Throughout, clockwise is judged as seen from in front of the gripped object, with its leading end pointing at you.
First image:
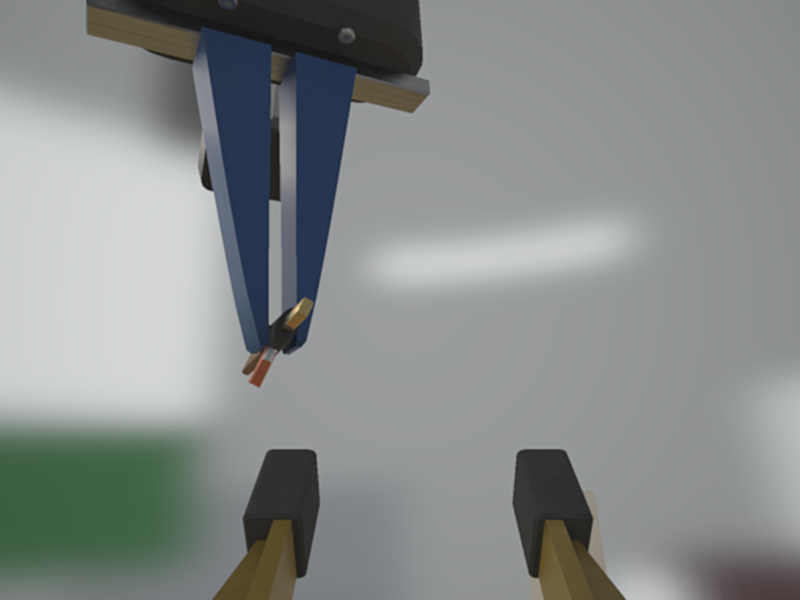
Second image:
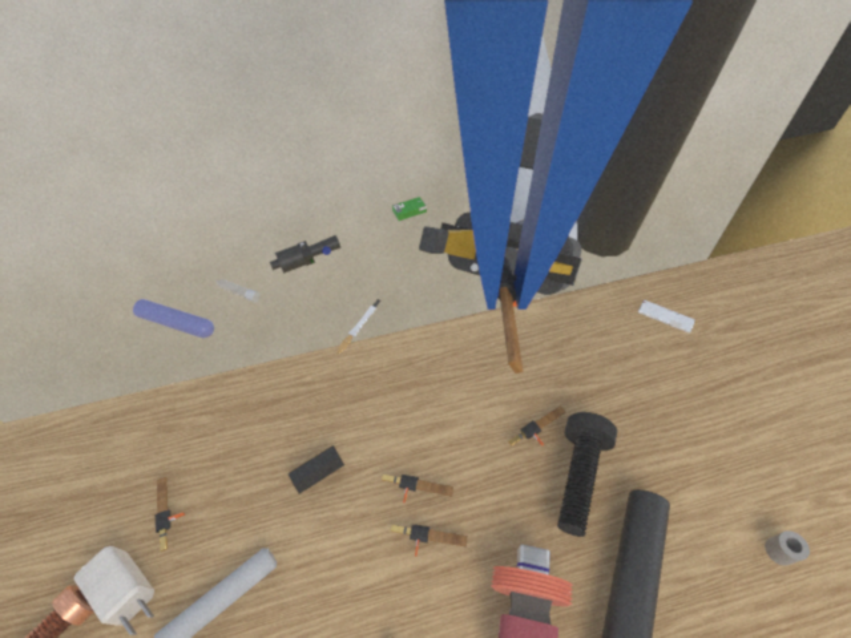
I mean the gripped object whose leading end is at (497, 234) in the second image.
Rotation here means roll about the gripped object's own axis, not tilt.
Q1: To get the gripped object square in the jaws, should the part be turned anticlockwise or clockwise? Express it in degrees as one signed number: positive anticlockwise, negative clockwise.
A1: +27
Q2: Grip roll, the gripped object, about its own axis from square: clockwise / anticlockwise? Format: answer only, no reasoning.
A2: clockwise
